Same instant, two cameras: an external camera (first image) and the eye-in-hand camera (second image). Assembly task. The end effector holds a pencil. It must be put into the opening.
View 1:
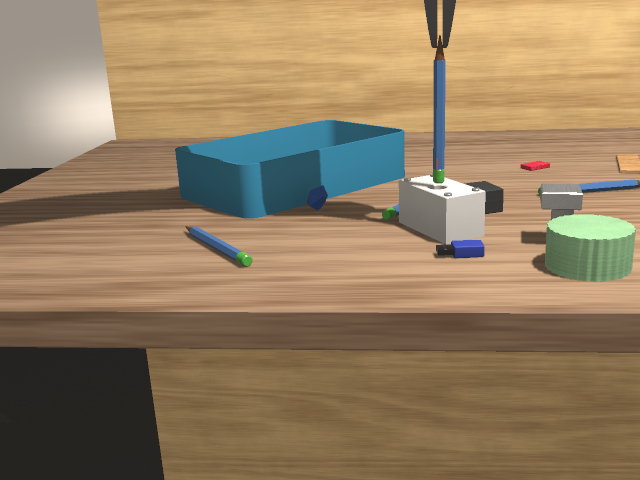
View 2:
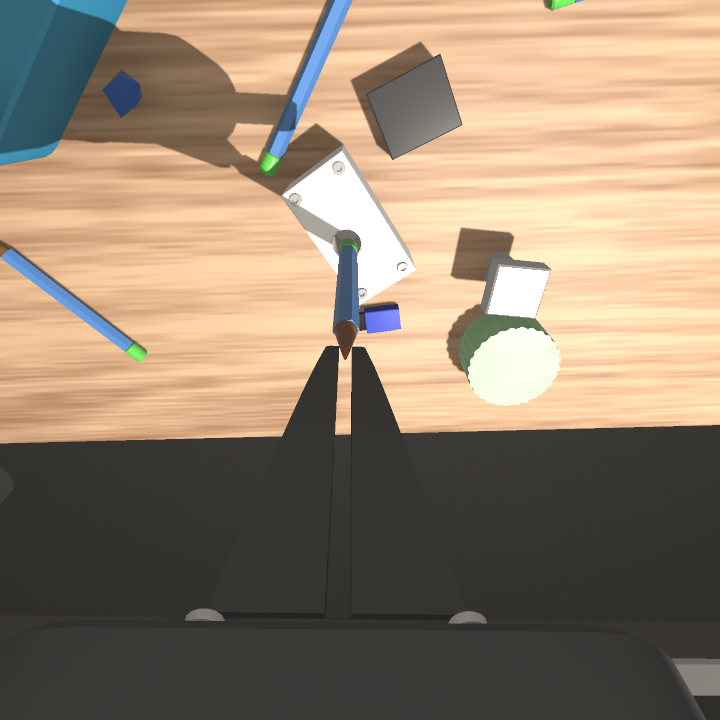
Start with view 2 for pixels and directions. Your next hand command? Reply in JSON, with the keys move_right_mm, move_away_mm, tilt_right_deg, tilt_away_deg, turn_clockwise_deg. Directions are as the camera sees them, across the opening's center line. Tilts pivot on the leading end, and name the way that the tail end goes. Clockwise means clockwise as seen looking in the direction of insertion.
{"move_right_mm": -1.0, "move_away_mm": 0.0, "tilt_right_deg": 0, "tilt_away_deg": 0, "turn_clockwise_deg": 0}
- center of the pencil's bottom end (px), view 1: (438, 182)
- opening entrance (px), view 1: (437, 186)
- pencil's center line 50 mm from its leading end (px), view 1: (439, 121)
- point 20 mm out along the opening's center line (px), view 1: (437, 163)
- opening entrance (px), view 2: (346, 244)
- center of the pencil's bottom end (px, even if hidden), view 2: (348, 246)
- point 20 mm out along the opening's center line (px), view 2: (346, 255)
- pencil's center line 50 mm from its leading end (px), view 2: (347, 280)
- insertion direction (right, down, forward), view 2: [-0.01, -0.50, 0.87]
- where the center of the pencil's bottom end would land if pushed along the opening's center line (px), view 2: (348, 244)
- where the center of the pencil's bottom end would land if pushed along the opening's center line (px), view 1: (438, 186)
